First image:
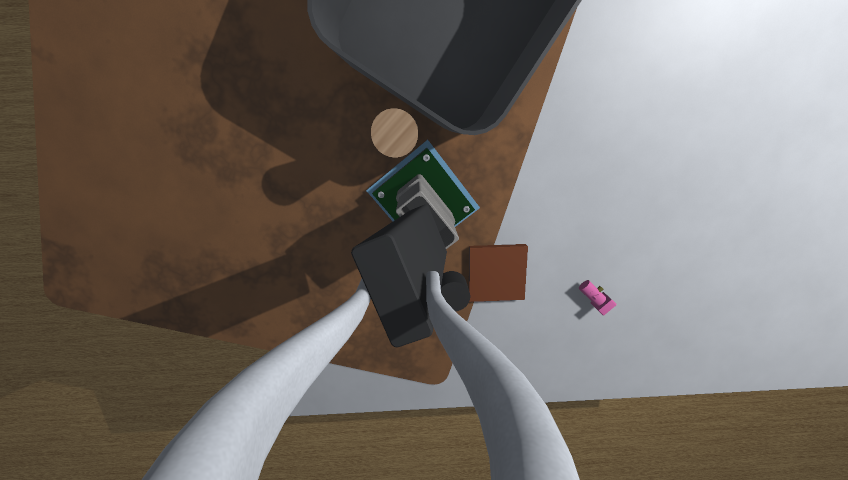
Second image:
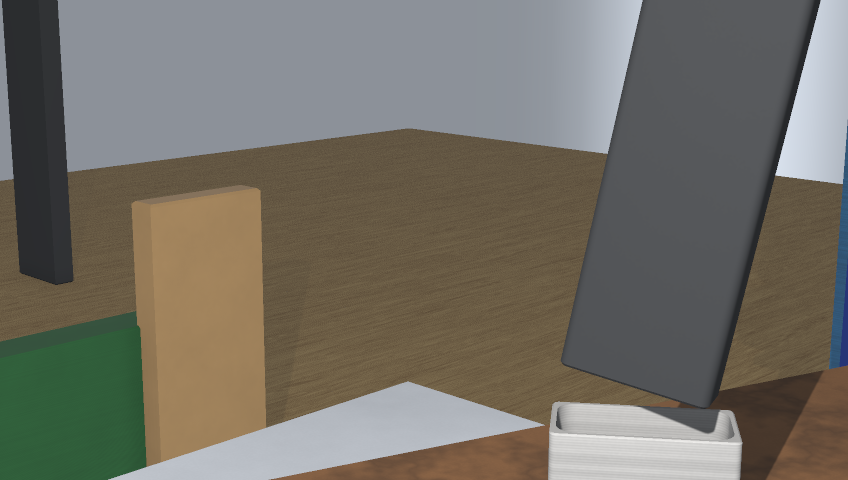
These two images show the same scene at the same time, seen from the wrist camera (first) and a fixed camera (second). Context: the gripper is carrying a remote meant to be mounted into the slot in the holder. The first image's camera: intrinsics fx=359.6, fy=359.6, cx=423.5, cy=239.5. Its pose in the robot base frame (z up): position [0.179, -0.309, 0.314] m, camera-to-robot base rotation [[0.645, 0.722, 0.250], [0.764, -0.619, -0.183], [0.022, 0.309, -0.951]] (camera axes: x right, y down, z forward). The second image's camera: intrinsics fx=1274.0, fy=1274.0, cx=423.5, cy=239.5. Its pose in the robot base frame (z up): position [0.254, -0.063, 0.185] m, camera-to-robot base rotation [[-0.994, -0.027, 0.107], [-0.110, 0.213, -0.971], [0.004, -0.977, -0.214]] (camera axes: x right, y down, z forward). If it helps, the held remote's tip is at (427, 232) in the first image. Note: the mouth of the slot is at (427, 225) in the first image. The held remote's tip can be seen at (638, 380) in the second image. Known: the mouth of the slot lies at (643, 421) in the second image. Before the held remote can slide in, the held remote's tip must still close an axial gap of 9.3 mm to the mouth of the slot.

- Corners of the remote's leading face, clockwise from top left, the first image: (408, 212), (427, 204), (446, 253), (427, 260)
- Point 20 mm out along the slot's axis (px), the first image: (428, 234)
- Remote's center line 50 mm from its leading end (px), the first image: (418, 247)
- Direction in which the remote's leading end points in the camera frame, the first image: [0.10, -0.17, 0.98]
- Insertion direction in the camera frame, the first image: [-0.02, -0.31, 0.95]
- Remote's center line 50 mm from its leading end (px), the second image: (689, 170)
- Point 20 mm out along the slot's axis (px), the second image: (647, 338)
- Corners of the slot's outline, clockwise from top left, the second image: (558, 402), (728, 411), (736, 441), (555, 431)
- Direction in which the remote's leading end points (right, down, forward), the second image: [-0.19, 0.96, 0.23]
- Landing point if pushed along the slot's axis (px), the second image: (636, 418)
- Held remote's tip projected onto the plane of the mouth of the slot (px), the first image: (427, 228)
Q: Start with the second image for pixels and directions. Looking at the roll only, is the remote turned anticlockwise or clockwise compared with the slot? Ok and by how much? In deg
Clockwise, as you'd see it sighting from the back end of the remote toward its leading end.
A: Clockwise, 16°
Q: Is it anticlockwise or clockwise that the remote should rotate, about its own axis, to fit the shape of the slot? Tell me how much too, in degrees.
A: Anticlockwise, 16°
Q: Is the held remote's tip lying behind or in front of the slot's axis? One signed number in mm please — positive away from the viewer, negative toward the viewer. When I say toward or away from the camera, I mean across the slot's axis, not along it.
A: 1.8
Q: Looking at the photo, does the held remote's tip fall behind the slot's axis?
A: Yes
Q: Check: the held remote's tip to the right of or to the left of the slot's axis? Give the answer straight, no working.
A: Left
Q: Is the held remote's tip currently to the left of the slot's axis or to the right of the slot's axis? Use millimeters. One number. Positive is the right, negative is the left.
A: -1.6
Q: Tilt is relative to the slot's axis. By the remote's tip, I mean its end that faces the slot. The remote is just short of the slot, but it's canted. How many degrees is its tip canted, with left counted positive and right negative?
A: +11°
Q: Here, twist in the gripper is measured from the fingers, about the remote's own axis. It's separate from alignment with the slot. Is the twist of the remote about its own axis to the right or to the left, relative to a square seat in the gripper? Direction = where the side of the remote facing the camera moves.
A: Right
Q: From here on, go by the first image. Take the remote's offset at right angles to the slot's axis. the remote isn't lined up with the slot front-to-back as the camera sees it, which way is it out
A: back, away from the camera
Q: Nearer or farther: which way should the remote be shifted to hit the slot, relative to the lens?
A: Nearer
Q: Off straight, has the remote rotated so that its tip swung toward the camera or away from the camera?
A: Away from the camera
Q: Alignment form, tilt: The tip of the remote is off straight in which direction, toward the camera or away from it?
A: The tip is off straight by 9° away from the camera.
